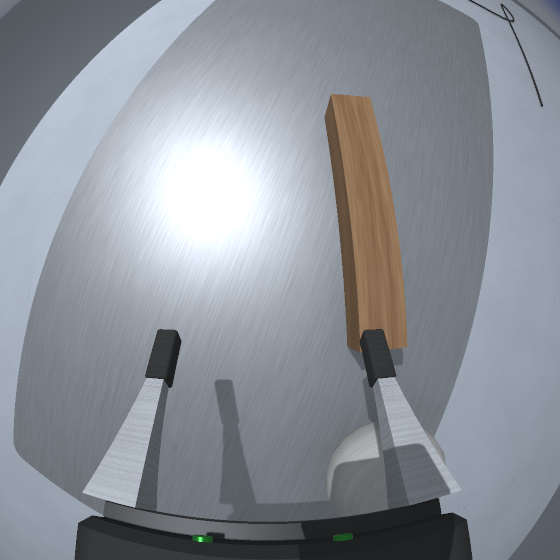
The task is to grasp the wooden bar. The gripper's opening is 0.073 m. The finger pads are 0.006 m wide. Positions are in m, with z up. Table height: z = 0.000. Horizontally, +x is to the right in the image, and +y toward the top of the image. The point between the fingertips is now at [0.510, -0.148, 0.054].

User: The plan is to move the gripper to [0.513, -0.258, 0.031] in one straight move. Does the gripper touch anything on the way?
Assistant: Yes.

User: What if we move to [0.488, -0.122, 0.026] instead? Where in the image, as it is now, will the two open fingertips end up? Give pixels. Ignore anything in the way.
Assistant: [158, 279] and [300, 279]

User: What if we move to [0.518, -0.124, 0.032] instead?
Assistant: [211, 282] and [361, 282]

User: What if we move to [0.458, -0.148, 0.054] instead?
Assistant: [77, 328] and [230, 336]

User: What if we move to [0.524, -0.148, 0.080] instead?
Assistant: [198, 343] and [423, 338]
